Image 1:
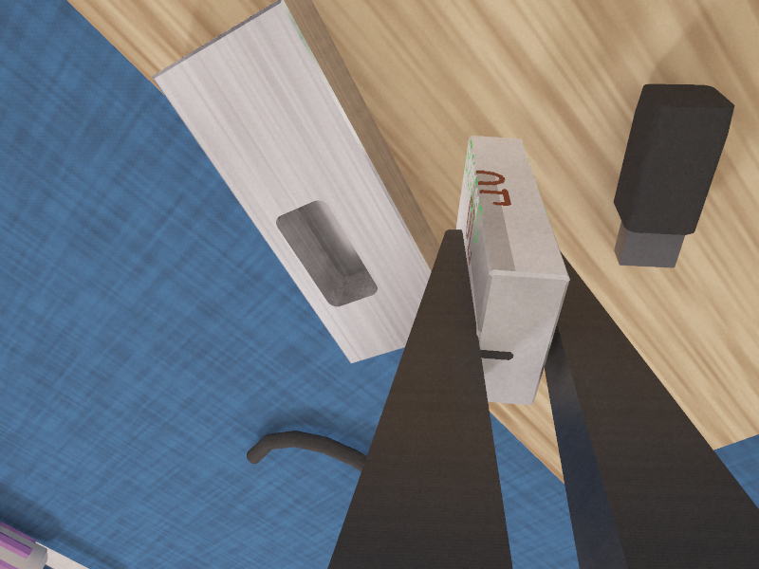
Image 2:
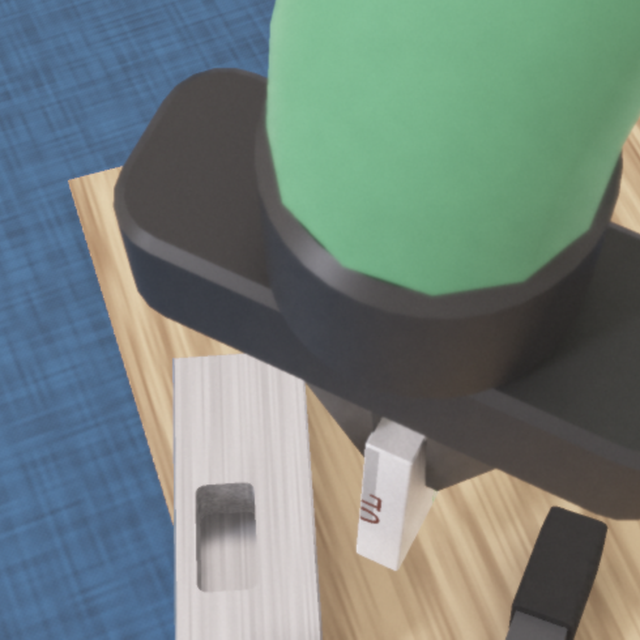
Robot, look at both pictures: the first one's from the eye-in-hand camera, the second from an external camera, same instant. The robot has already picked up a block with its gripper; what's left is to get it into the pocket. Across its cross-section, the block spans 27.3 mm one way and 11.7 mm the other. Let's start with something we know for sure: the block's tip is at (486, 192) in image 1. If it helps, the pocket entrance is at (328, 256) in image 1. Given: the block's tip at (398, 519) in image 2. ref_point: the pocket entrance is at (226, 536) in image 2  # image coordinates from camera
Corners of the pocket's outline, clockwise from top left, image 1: (271, 219), (323, 197), (380, 292), (332, 309)
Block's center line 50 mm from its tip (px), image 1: (511, 331)
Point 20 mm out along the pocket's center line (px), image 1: (310, 302)
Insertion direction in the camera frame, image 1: [0.13, -0.57, 0.81]
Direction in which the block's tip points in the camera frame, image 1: [0.07, -0.58, 0.81]
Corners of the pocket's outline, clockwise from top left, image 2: (194, 485), (254, 481), (258, 588), (196, 593)
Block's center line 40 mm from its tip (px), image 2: (409, 438)
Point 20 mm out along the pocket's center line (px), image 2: (220, 495)
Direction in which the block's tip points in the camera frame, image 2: [-0.02, 0.61, 0.80]
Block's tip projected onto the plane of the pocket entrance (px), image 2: (398, 520)
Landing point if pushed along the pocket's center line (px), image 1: (486, 191)

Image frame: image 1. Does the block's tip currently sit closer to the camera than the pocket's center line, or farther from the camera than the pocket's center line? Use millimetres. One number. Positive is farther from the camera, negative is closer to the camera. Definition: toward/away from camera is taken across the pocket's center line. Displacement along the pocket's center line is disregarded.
-27

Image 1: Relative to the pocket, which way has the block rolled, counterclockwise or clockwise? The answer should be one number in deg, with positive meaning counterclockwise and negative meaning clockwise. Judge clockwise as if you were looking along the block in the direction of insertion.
-30

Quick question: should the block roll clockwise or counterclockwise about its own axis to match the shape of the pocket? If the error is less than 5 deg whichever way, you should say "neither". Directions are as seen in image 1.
Counterclockwise

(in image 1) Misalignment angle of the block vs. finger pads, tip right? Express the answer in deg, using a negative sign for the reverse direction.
3

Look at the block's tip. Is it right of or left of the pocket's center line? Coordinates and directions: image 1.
Right

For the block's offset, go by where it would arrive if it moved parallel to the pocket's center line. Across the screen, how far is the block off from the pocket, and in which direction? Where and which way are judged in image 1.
35 mm to the right

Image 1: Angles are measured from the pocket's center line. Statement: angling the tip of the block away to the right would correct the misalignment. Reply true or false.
true

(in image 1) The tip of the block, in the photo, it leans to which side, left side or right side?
left

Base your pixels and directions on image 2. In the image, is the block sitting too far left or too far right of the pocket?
Right
